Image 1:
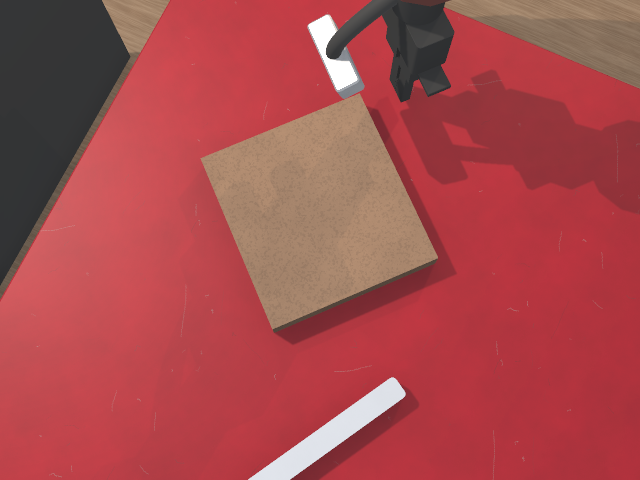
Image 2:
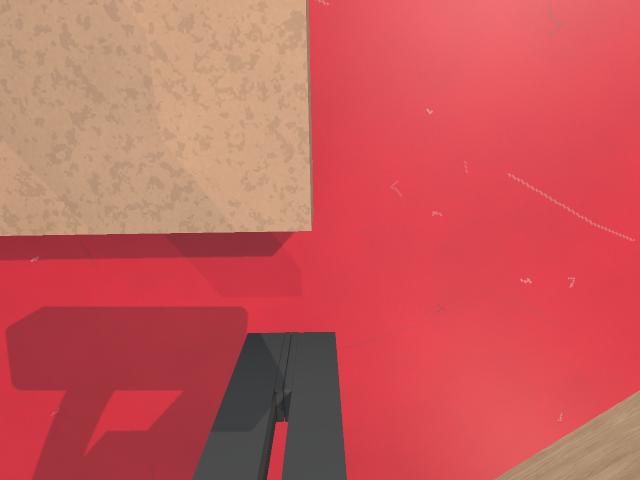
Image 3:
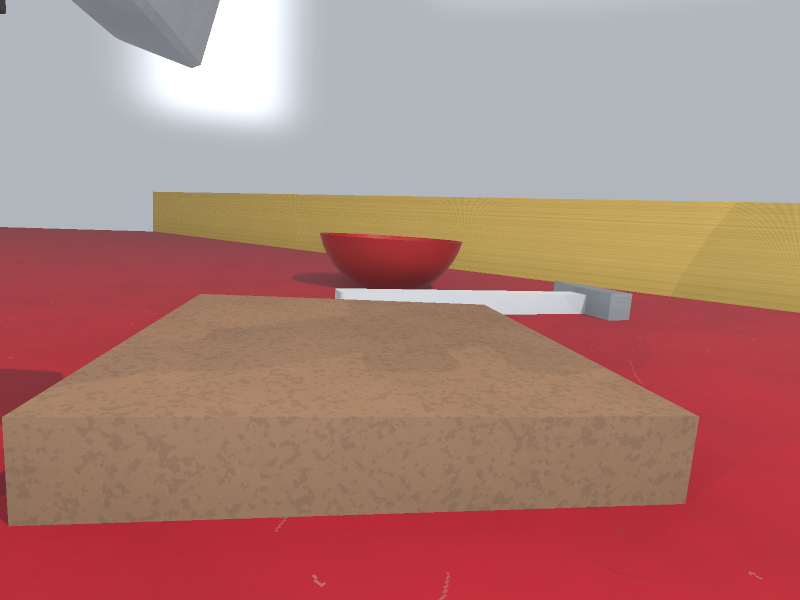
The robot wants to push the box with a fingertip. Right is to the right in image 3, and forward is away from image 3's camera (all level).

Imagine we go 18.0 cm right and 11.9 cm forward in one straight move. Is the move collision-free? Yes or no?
No
